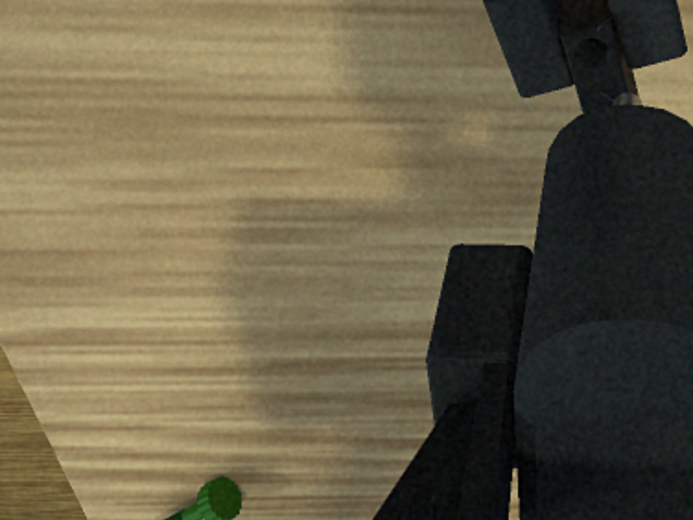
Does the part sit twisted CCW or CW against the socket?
It sits twisted 15° CW.
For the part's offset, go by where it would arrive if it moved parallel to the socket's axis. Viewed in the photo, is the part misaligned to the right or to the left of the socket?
Right
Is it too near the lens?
No
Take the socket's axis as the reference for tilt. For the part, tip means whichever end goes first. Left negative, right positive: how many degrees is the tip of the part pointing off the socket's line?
2°
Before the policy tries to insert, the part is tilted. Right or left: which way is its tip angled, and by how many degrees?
Right, 2 degrees
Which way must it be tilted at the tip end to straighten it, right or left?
left
